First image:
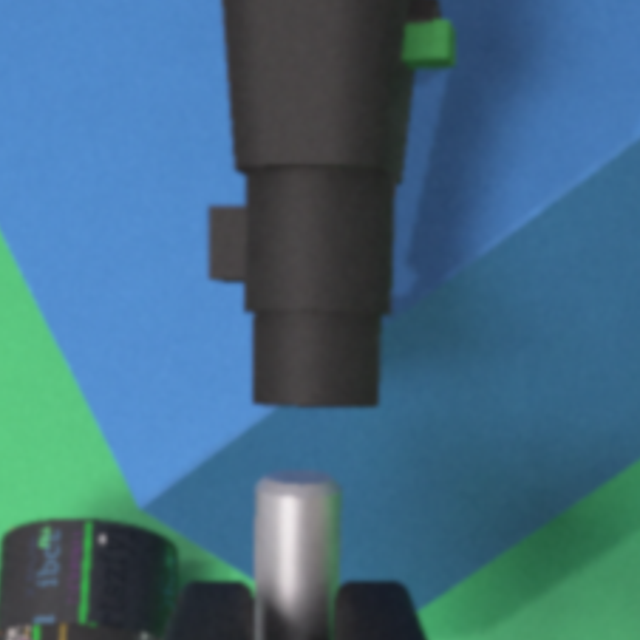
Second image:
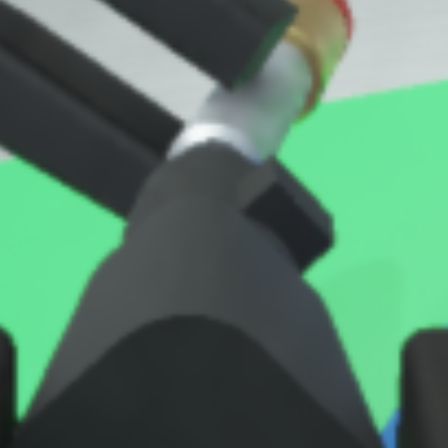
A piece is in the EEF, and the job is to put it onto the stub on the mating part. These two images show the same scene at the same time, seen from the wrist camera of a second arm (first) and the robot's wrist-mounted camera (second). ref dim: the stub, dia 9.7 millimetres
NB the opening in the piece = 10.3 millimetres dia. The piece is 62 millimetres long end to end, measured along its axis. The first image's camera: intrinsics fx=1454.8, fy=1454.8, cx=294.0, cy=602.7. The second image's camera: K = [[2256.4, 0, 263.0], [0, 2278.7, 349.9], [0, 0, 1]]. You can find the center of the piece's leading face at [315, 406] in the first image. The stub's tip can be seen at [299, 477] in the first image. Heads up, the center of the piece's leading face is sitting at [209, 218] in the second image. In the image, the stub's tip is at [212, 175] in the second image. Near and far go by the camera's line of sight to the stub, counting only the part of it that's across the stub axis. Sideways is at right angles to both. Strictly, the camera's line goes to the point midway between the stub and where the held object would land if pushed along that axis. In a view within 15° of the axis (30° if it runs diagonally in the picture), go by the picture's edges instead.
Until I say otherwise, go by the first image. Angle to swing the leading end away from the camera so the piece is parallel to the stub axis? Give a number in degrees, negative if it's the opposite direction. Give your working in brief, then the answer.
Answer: If it were straight, the piece would be seen about 80° from end-on
It's seen about 89° from end-on
Its rear end leans 89 - 80 = 9° farther from the camera, so its leading end points closer to the camera
Answer: 9

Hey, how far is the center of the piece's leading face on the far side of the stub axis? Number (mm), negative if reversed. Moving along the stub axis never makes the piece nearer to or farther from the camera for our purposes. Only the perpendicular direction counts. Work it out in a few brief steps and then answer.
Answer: The first image: leading end at [315, 406], stub at [299, 477]
The second image: leading end at [209, 218], stub at [212, 175]
Let g be the gap along the axis, d the offset away from the first image's camera, and s the offset to the right in the first image
s ≈ 1.6 mm
In the first image it looks 7.9 mm out along the axis: 0.97 g + 0.23 d = 7.9
In the second image it looks 1.9 mm across the axis (right is positive): 1.0 d - 0.04 s = 1.9
Solving: g = 7.7 mm, d = 2.0 mm
Answer: 2.0
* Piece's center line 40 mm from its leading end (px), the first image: [323, 29]
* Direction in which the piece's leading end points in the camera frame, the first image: [-0.02, 0.99, 0.16]
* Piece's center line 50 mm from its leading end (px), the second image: [207, 437]
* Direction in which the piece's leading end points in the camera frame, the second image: [-0.02, -0.38, 0.93]
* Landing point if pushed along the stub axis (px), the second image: [220, 199]
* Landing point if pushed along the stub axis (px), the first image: [313, 473]

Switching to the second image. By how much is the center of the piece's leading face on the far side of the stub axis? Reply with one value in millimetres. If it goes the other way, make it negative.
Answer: 1.7
